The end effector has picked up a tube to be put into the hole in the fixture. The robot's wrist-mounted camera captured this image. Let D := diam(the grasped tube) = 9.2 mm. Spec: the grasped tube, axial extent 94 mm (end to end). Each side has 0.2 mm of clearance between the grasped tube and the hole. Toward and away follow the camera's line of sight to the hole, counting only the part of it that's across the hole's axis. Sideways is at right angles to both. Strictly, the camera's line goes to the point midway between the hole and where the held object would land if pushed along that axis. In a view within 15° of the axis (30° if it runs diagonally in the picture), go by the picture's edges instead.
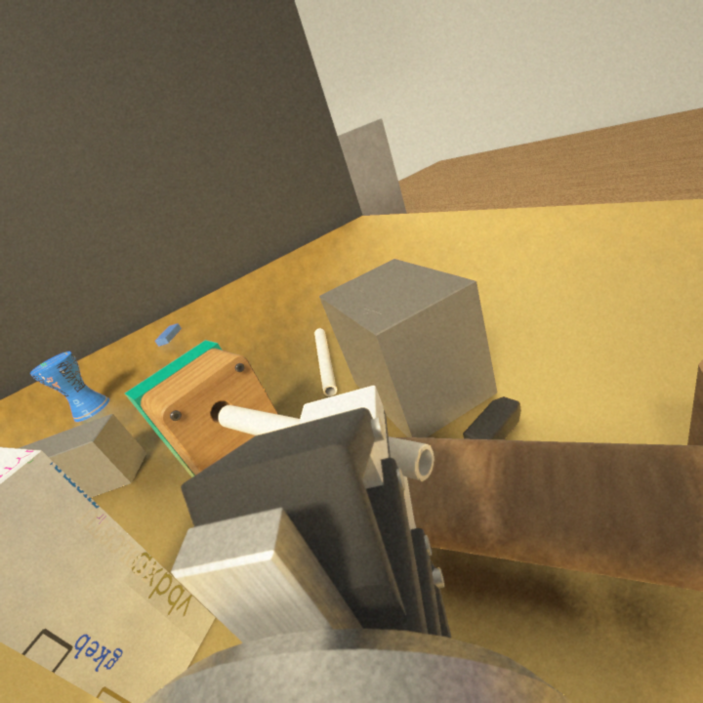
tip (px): [228, 416]
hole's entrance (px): [221, 411]
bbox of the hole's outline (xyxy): [211, 400, 231, 422]
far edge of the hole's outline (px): [229, 415]
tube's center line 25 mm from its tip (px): [263, 424]
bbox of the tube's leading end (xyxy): [218, 405, 238, 427]
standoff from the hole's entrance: 11 mm
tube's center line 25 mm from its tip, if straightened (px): [260, 432]
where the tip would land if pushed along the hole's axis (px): [217, 410]
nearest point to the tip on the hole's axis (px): [233, 417]
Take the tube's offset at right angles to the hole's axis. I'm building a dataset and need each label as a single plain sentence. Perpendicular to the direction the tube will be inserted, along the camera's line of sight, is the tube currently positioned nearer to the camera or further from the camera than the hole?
It is positioned nearer to the camera.
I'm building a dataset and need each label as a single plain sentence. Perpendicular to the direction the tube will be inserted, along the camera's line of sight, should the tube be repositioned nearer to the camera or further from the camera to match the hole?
It should be repositioned further from the camera.
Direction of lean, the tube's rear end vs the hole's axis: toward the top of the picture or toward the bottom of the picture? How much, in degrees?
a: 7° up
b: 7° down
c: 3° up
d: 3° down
a
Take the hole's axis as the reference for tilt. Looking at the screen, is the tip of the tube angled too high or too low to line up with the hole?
Too low
